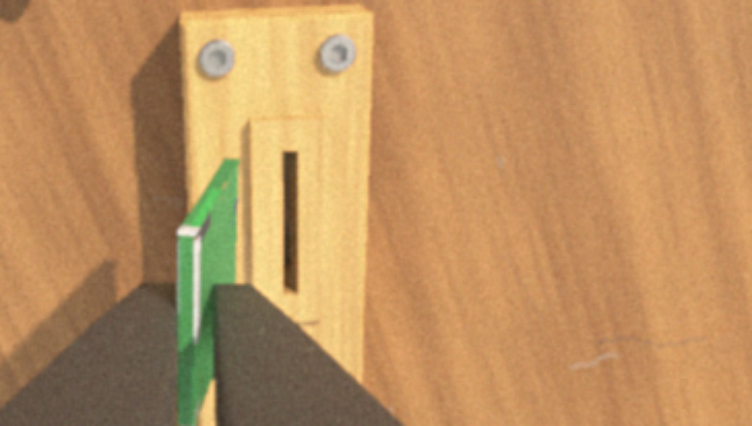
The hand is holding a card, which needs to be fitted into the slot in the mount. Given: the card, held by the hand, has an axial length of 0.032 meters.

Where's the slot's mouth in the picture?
[290, 225]
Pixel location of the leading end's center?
[230, 238]
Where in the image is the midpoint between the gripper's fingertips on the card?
[196, 297]
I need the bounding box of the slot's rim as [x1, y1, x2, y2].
[282, 150, 298, 295]
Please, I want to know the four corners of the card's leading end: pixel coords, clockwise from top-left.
[224, 157], [239, 158], [235, 315], [221, 314]
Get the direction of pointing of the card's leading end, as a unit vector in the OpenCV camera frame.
[0.19, -0.36, 0.91]
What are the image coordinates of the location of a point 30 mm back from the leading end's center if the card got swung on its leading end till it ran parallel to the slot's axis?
[238, 327]
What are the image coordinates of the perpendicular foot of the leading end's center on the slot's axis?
[300, 258]
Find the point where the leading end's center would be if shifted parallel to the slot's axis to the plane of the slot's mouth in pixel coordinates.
[227, 207]
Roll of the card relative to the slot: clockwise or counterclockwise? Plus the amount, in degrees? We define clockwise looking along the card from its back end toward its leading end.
Clockwise, 3°
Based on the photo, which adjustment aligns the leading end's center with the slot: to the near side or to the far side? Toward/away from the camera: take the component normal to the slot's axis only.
Far side
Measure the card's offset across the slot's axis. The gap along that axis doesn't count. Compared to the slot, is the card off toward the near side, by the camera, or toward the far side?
Toward the near side, 5.1 mm.
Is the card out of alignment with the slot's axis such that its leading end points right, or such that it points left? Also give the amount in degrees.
Right, 10°
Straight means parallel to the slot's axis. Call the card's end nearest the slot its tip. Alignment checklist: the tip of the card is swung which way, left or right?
right
